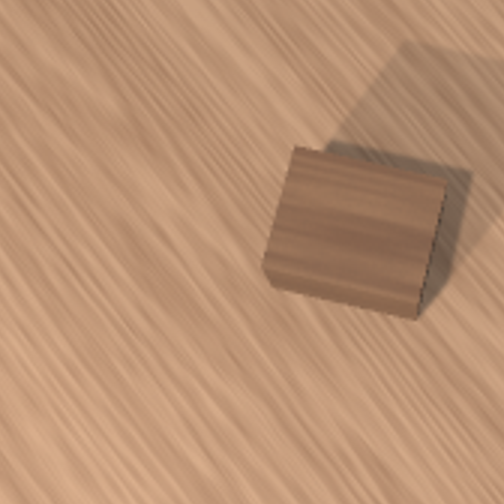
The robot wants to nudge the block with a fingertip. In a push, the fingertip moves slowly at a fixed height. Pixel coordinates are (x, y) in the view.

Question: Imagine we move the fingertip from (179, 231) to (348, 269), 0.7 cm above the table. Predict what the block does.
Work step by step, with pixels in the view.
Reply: In the view, it goes mostly right.
The center of mass is at (357, 235).
The push's line passes below the center of mass.
Pushing right, below the center of mass, turns it counterclockwise.
Answer: It slides, and turns counterclockwise by about 20° (seen from above).
